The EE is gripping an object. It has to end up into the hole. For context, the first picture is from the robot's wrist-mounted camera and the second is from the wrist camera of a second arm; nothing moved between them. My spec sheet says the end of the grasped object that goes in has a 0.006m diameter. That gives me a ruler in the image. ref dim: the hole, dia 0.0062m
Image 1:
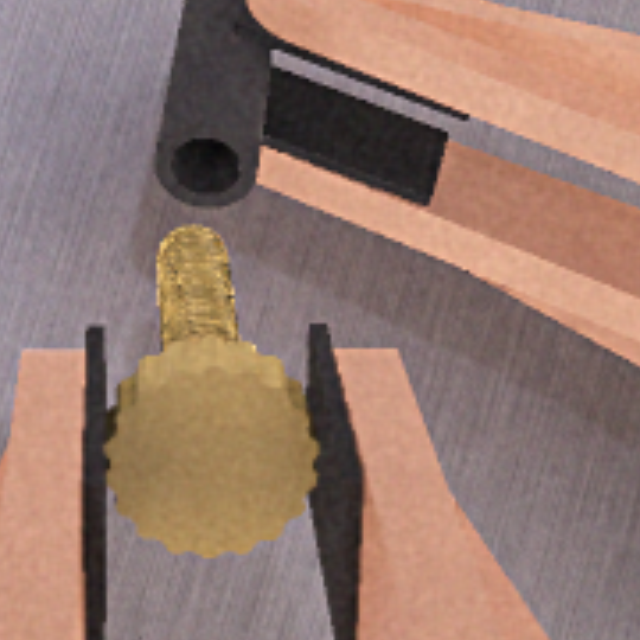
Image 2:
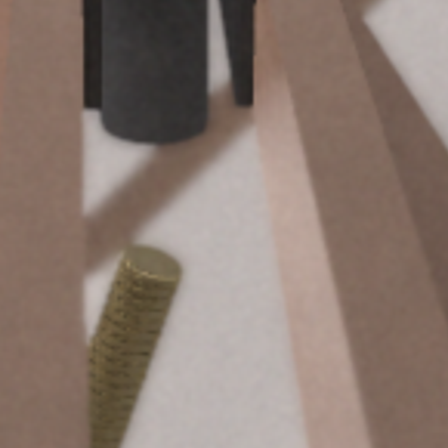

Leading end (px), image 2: (153, 259)
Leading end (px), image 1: (192, 256)
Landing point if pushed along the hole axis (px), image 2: (153, 122)
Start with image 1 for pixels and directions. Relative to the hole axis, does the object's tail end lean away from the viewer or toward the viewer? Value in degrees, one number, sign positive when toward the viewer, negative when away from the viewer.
18
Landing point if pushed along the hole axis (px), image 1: (206, 165)
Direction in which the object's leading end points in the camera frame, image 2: [0.30, -0.93, -0.19]
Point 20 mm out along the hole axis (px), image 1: (183, 313)
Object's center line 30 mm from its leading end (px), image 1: (207, 416)
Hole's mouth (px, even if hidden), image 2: (154, 122)
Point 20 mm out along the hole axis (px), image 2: (155, 333)
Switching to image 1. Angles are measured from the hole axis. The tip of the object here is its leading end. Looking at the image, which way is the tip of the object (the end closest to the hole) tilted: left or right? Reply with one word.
left
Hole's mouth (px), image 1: (206, 166)
